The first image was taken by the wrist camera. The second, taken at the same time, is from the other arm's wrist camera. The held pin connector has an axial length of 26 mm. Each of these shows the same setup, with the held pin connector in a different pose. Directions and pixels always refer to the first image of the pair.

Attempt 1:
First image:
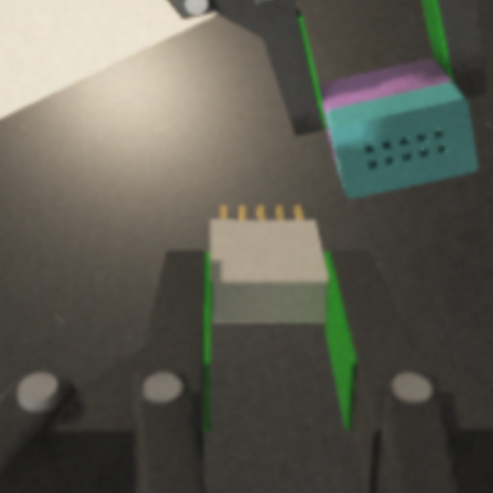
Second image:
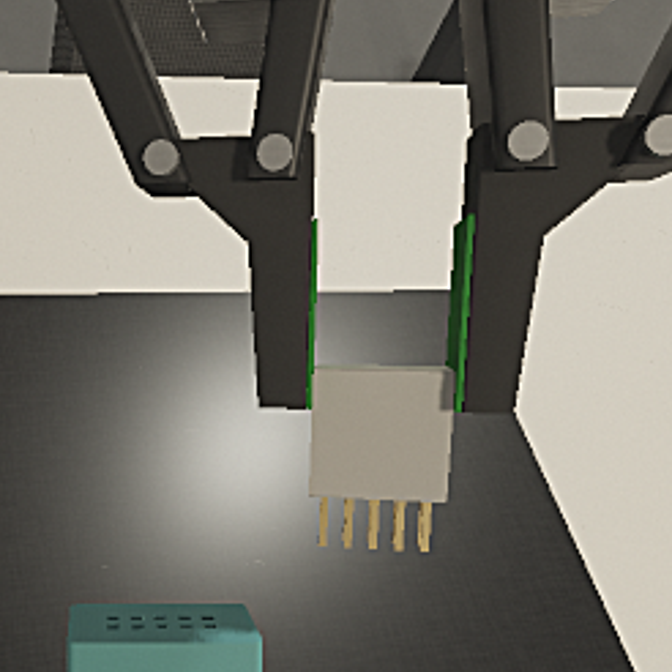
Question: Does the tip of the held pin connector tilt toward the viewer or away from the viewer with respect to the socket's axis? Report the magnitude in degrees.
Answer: away, 1°
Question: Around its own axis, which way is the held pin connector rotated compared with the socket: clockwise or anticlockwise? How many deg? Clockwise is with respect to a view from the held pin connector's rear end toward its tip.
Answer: clockwise, 14°
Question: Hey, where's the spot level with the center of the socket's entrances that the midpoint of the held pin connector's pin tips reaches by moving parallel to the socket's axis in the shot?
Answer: (257, 186)
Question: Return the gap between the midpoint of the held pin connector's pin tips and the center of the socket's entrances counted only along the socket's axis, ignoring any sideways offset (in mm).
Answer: 11.3 mm

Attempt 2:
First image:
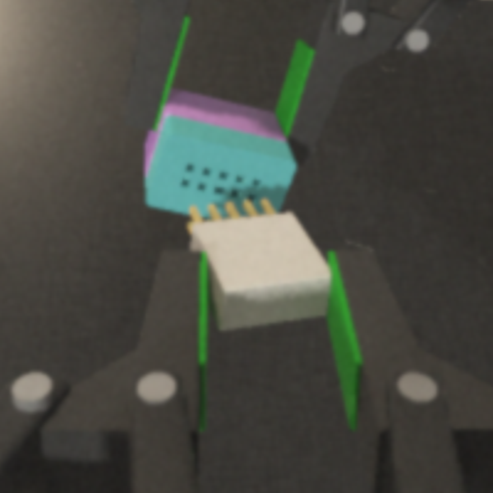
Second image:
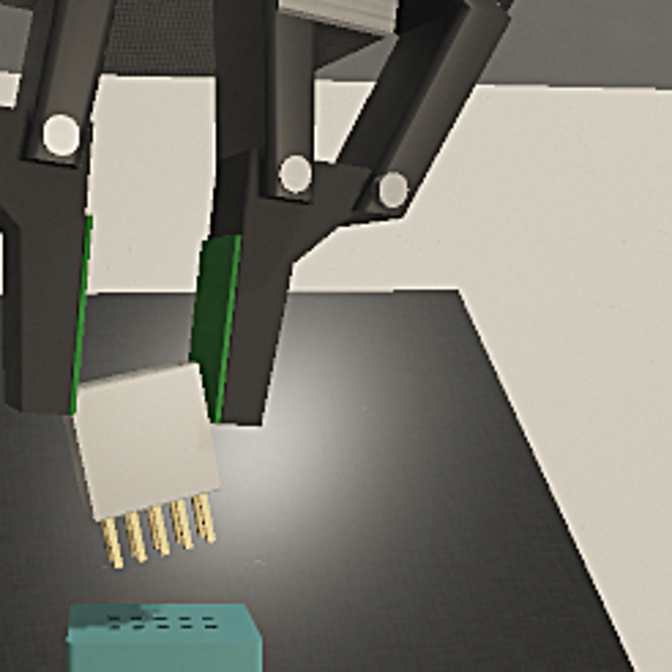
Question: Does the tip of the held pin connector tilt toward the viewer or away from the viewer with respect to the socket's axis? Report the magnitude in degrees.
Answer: toward, 4°
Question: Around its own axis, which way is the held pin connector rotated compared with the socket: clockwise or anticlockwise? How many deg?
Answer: anticlockwise, 13°
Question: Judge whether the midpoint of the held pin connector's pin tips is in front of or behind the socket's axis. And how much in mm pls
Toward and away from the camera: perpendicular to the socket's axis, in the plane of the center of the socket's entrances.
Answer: 0.0 mm
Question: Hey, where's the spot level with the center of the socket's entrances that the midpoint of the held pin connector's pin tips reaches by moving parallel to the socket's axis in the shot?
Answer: (221, 183)
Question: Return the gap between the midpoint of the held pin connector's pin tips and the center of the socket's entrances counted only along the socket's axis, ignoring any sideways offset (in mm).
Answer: 10.8 mm
